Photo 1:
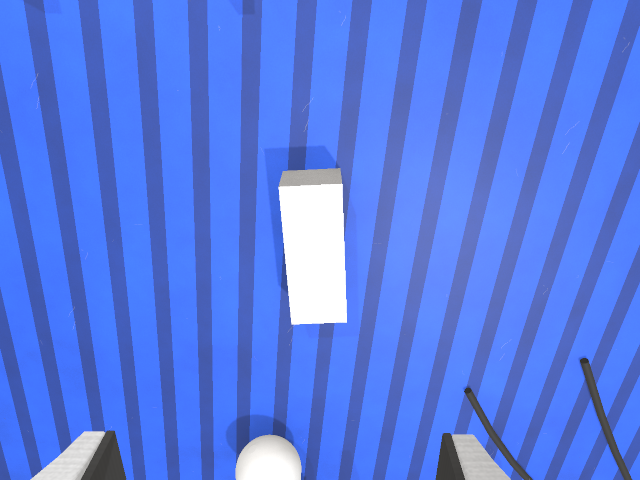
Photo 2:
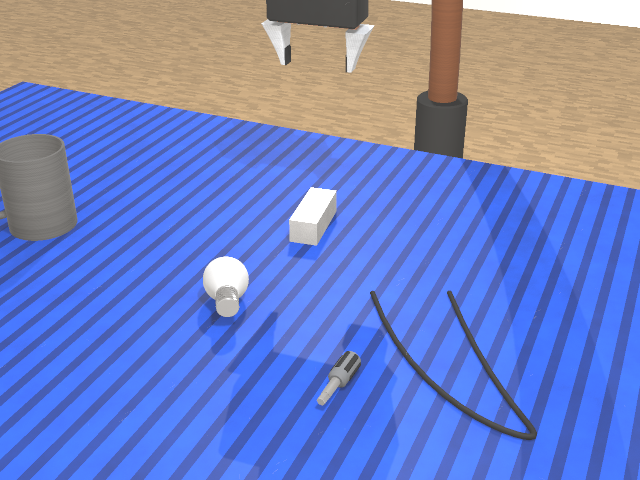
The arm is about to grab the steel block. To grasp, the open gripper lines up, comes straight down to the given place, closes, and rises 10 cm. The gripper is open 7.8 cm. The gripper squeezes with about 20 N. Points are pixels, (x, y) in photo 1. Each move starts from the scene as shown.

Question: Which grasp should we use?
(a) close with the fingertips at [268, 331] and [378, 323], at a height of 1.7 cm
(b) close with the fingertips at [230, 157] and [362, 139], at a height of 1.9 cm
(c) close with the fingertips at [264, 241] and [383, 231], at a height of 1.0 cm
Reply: (c)

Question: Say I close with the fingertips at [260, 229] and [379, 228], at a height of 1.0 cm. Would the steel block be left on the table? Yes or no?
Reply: No

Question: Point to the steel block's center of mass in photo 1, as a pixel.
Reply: [315, 247]

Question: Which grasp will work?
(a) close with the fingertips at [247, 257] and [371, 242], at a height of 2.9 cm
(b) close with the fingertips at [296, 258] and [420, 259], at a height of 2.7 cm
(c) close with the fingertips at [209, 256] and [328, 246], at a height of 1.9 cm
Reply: (a)

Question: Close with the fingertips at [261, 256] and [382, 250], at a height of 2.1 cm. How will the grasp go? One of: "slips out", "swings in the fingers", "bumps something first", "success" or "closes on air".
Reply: success

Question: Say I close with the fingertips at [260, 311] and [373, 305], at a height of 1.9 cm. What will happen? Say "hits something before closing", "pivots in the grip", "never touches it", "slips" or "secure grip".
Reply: pivots in the grip

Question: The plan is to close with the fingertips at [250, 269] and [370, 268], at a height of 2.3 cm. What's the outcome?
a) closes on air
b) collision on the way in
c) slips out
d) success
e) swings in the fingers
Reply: d

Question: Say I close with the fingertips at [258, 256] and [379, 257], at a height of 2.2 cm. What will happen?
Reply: It's held firmly, and lifts cleanly.
